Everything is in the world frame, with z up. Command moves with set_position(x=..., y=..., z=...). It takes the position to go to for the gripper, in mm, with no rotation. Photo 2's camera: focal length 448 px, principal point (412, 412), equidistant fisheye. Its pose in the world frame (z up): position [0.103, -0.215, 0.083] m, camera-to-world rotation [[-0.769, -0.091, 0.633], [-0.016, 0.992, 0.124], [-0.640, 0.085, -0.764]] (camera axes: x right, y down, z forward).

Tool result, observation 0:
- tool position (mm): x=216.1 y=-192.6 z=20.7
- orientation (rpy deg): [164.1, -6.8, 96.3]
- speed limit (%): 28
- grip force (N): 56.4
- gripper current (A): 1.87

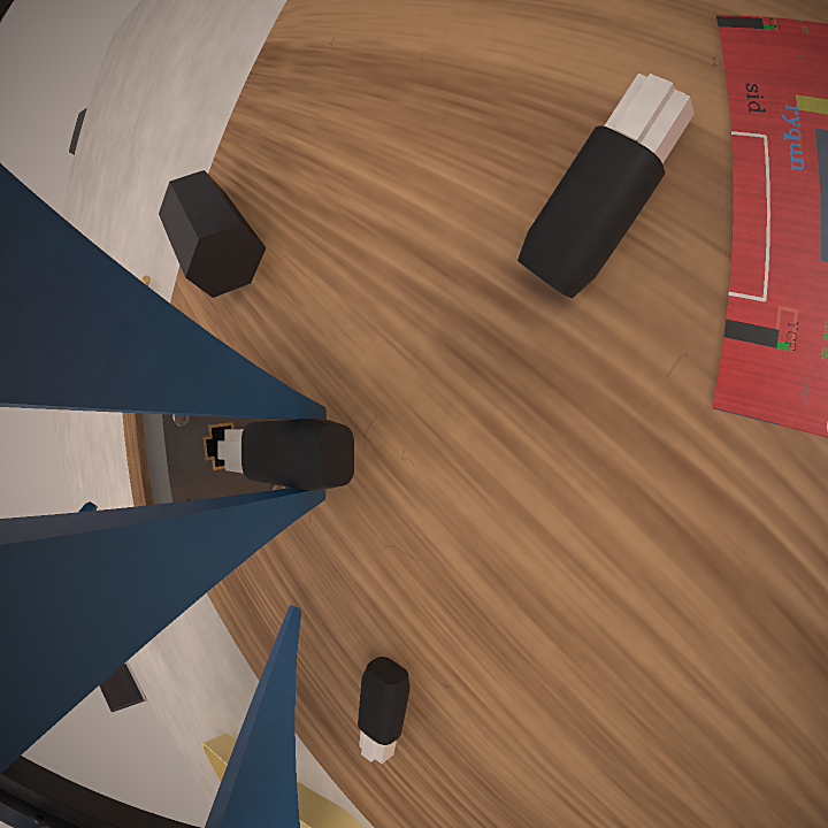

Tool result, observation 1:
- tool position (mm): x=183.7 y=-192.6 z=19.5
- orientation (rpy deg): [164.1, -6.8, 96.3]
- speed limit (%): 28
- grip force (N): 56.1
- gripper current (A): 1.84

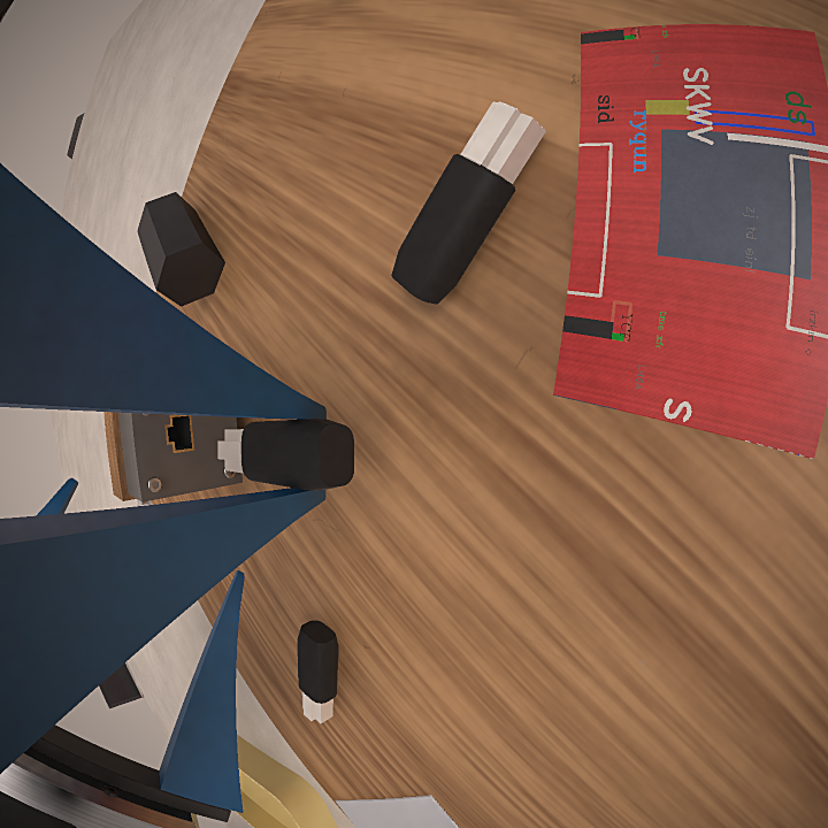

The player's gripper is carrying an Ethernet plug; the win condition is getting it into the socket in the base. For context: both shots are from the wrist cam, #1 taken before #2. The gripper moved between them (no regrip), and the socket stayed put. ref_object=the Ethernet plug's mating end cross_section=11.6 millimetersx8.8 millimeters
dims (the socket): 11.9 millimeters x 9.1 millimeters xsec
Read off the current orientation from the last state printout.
[164.1, -6.8, 96.3]
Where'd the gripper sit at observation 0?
x=216.1 y=-192.6 z=20.7
